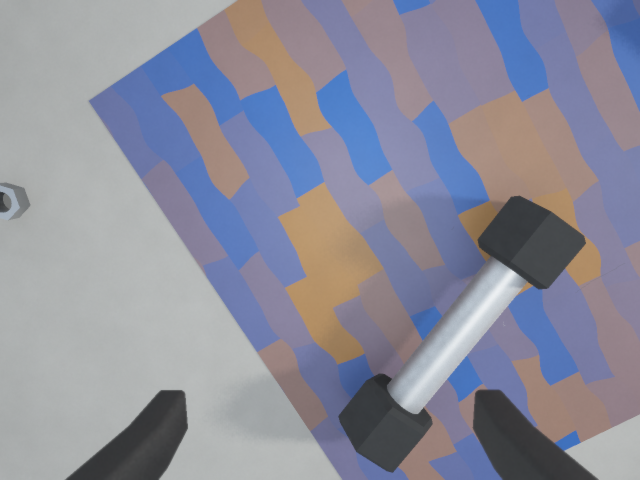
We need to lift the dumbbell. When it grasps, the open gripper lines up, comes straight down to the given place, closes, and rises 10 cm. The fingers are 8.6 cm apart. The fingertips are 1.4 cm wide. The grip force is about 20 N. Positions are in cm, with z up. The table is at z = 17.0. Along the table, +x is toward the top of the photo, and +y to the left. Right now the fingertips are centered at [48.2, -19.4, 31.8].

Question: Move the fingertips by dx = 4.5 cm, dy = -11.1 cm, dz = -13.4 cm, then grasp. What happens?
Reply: It slips out as the fingers close.
